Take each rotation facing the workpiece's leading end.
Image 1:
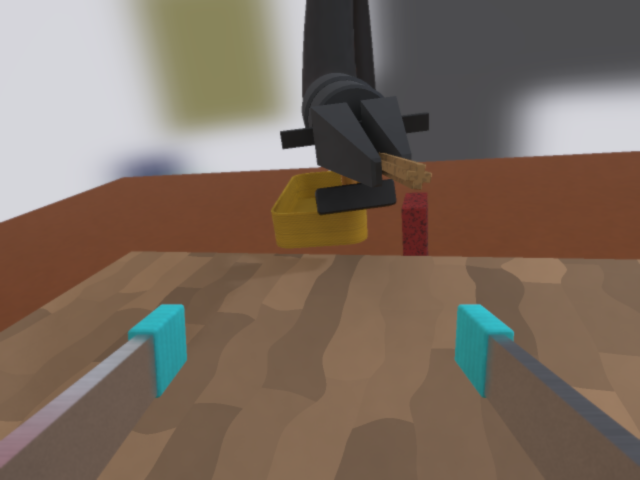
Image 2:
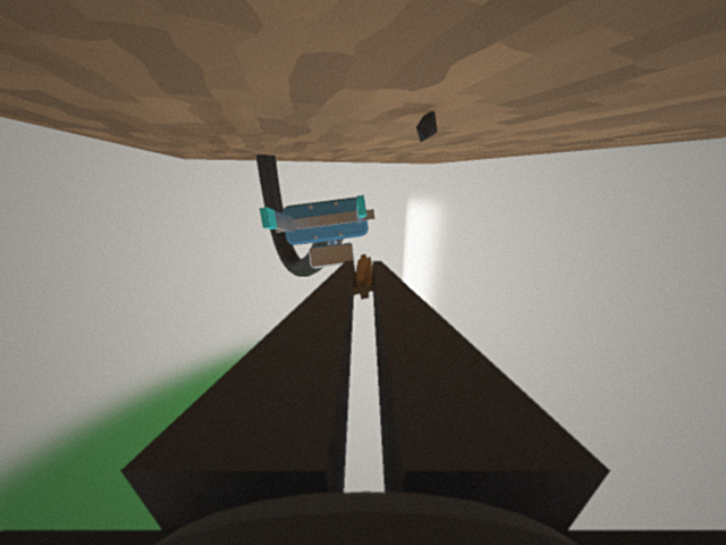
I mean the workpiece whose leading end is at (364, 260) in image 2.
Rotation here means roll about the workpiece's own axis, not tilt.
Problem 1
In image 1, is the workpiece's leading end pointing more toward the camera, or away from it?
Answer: toward

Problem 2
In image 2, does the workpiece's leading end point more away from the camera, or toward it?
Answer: away

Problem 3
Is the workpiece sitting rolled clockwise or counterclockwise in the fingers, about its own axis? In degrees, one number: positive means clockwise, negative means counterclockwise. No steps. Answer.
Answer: 13
